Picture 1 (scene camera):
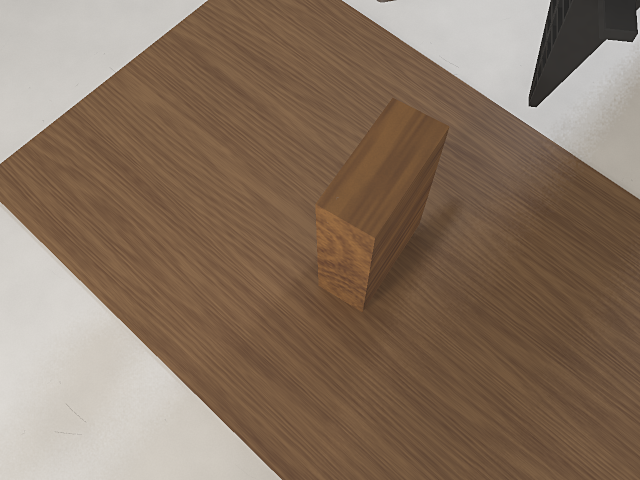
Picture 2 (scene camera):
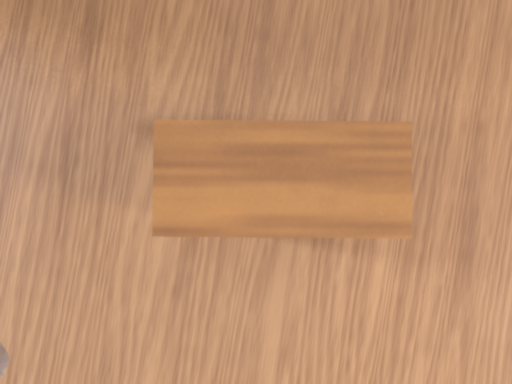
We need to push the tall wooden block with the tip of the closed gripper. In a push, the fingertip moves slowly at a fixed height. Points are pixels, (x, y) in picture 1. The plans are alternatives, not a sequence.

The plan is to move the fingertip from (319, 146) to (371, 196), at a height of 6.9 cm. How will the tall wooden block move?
It starts to tip over.

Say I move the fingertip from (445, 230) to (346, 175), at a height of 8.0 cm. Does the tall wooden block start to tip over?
Yes.
